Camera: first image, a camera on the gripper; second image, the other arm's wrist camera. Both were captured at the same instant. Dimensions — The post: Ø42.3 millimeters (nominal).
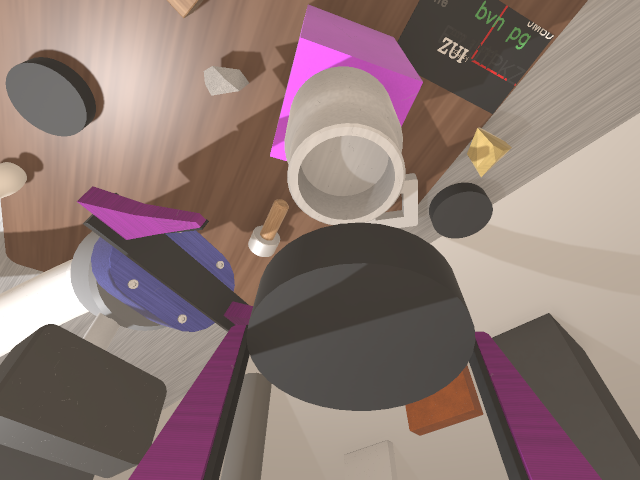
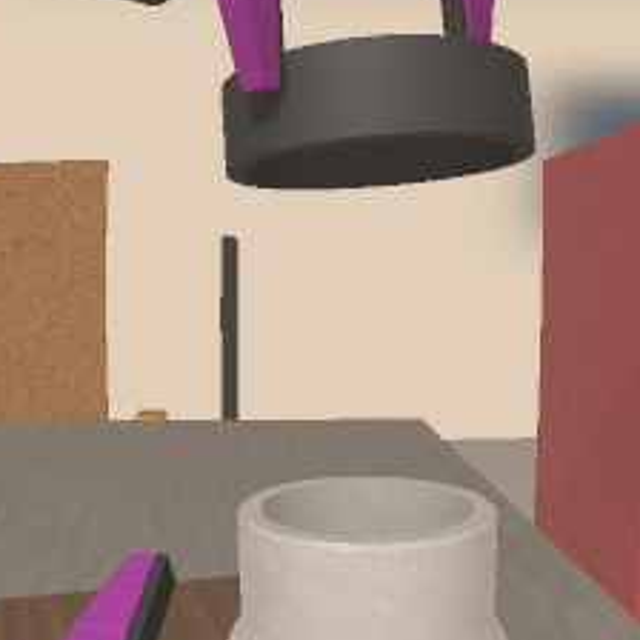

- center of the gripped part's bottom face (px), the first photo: (356, 304)
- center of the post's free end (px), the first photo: (346, 181)
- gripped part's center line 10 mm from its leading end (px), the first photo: (357, 336)
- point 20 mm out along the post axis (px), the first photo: (349, 214)
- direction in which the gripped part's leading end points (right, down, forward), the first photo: [0.05, -0.58, 0.81]
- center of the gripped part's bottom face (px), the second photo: (381, 166)
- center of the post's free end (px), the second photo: (367, 505)
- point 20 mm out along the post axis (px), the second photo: (368, 383)
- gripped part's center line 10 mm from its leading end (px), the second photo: (376, 104)
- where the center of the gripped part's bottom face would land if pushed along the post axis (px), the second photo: (377, 507)
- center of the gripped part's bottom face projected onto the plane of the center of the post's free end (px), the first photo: (346, 186)
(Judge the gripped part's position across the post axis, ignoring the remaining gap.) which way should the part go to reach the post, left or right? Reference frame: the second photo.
left
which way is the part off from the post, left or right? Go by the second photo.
right
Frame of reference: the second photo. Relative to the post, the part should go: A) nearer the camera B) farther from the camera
B
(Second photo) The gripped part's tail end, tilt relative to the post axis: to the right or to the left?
left
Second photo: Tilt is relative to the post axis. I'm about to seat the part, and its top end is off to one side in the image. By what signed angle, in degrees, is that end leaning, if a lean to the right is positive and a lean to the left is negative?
-5.5°
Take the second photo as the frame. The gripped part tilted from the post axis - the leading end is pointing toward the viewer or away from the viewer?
toward
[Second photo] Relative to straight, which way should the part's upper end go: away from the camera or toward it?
Its upper end should go toward the camera.
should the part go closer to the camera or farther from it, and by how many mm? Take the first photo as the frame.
closer to the camera, 2.0 mm
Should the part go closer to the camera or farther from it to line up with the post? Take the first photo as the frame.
Closer
